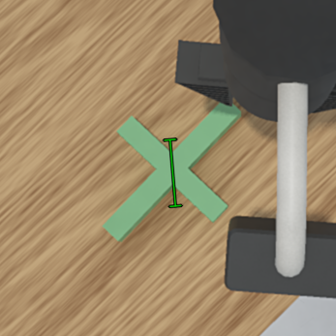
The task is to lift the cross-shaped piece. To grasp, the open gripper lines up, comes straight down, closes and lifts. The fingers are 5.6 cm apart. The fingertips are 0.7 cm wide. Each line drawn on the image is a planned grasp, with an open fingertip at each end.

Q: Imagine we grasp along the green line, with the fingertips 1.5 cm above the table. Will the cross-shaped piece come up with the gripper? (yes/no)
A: yes
